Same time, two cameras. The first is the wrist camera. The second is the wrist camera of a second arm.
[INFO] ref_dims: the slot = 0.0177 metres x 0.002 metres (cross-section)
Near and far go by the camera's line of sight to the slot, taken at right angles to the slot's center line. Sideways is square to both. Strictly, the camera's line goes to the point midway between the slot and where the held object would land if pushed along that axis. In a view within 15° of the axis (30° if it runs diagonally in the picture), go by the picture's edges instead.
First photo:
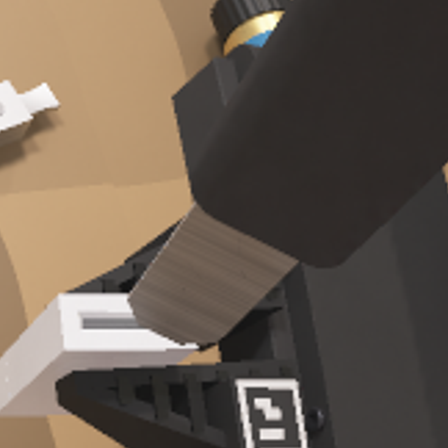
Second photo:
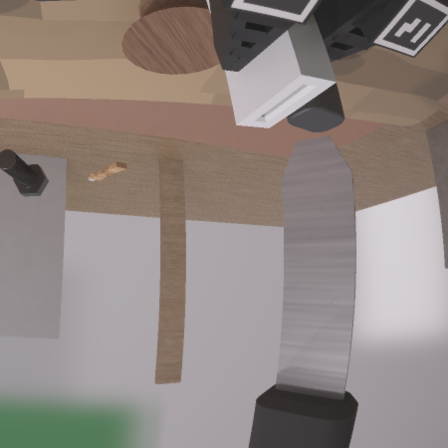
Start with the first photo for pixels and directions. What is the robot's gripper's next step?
Swing the gripped putty knife's tail end 7.3° right, pivoting on its tip. Twist it 28.8° counterclockwise, as seen from its tail end. Move the gripped putty knife 2.0 mm left and 4.9 mm up in the image. Then guide it straight in.
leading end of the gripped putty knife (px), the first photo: (159, 333)
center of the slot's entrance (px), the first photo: (129, 322)
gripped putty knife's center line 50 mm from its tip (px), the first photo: (261, 215)
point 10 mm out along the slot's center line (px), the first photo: (150, 302)
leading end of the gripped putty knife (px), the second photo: (312, 139)
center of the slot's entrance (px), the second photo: (283, 105)
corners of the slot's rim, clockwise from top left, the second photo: (258, 119), (304, 86), (310, 88), (265, 120)
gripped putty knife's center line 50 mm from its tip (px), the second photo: (311, 374)
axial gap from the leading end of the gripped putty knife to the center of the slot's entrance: 8.1 mm
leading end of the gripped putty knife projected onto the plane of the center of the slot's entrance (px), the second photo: (304, 104)
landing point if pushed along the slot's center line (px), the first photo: (141, 348)

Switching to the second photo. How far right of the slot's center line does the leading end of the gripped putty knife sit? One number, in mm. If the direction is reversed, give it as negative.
4.9

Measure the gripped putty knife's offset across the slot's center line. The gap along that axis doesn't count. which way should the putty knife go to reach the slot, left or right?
left
